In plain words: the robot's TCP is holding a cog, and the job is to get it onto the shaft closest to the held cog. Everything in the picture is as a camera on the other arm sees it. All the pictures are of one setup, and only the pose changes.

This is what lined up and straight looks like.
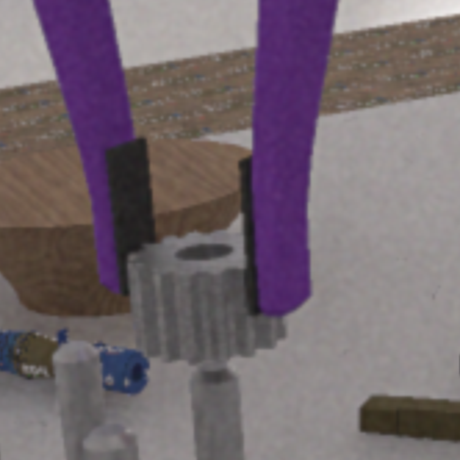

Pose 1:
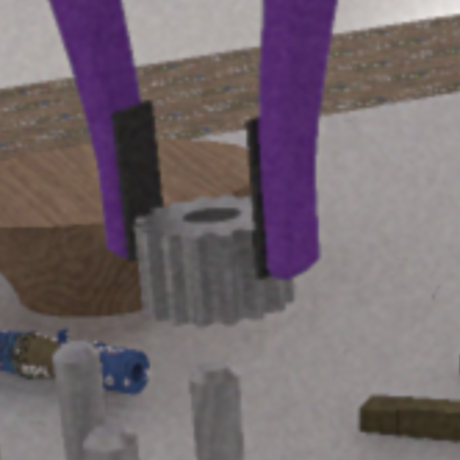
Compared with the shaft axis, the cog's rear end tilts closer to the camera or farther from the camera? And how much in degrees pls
0°

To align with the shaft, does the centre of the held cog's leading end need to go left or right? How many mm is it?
Left, 2.1 mm

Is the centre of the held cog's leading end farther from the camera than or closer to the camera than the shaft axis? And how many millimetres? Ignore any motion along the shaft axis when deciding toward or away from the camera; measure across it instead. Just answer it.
Farther, 2.6 mm
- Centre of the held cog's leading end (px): [219, 302]
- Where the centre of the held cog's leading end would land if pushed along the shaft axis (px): [223, 360]
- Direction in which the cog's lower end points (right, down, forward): [0.11, 0.88, 0.46]

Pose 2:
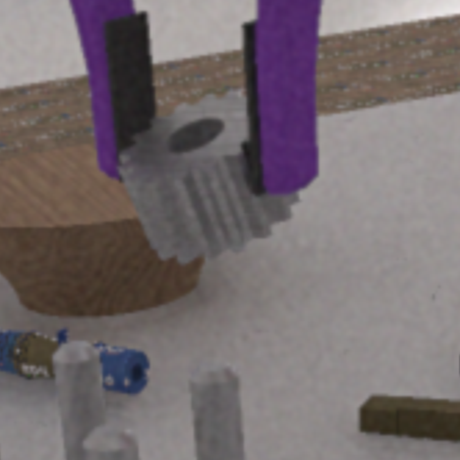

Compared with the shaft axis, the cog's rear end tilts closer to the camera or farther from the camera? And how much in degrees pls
Closer, 14°

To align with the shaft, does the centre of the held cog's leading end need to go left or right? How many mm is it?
Left, 4.4 mm

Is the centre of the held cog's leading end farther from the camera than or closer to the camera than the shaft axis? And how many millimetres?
Closer, 2.2 mm
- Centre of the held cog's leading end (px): [225, 215]
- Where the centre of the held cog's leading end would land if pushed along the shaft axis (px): [236, 367]
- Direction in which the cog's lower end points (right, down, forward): [0.37, 0.70, 0.62]

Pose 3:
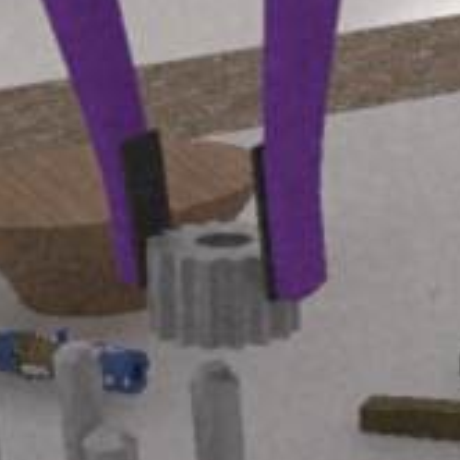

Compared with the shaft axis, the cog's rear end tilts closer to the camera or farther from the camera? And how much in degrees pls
0°

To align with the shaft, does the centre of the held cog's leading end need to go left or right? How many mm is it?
Left, 2.8 mm

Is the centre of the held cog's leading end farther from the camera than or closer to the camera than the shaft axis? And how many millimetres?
Farther, 3.4 mm
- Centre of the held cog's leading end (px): [224, 326]
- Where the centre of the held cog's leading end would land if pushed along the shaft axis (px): [227, 358]
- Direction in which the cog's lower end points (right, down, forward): [0.05, 0.89, 0.46]

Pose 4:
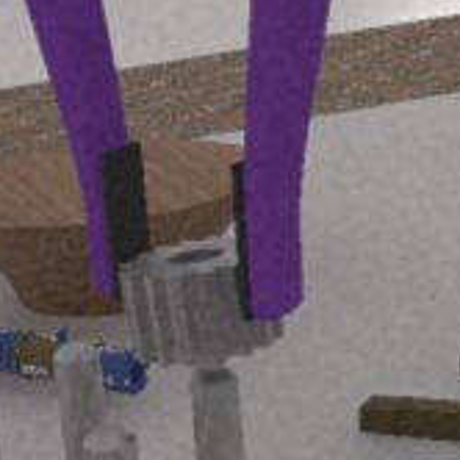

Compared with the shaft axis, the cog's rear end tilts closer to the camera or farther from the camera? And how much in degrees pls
Farther, 3°

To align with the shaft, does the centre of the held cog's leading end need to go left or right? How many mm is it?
Right, 0.5 mm

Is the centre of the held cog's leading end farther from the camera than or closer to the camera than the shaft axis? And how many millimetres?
Closer, 1.9 mm
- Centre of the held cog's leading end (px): [208, 343]
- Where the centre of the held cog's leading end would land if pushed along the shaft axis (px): [210, 369]
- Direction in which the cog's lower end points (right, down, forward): [0.18, 0.90, 0.40]

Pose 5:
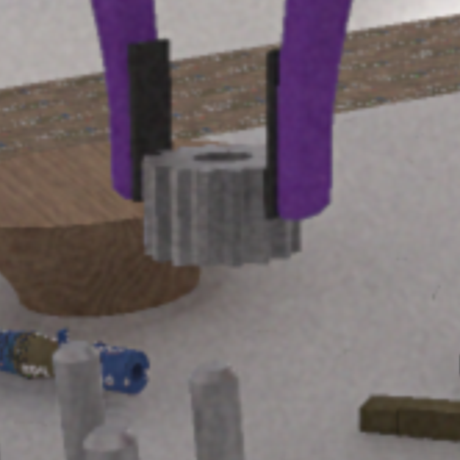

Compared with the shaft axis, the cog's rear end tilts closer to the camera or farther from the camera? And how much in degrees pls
Farther, 3°

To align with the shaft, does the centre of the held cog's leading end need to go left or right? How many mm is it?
Left, 3.6 mm

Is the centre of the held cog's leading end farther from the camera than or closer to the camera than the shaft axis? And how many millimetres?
Closer, 0.3 mm
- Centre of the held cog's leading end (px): [223, 249]
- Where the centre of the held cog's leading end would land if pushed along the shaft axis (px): [231, 364]
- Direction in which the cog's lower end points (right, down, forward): [0.04, 0.91, 0.42]

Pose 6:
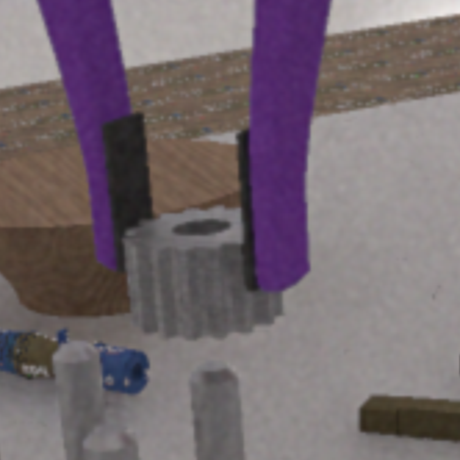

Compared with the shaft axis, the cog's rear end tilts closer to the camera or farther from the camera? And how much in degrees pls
0°

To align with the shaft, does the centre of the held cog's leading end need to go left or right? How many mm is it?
Right, 0.1 mm

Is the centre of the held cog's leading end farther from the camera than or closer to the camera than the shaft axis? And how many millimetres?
Closer, 0.3 mm
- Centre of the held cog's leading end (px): [208, 315]
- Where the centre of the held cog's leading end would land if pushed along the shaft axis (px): [212, 366]
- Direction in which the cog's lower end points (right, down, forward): [0.11, 0.88, 0.46]

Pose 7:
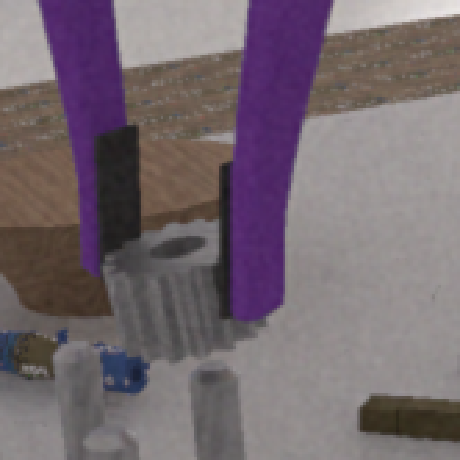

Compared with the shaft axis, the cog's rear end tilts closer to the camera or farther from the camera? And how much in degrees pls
Closer, 3°

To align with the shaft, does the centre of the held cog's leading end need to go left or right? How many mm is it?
Right, 2.8 mm

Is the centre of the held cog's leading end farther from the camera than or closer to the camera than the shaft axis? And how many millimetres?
Farther, 0.7 mm
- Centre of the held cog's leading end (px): [195, 330]
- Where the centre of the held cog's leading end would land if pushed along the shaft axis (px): [198, 365]
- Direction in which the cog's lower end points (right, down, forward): [0.23, 0.84, 0.50]
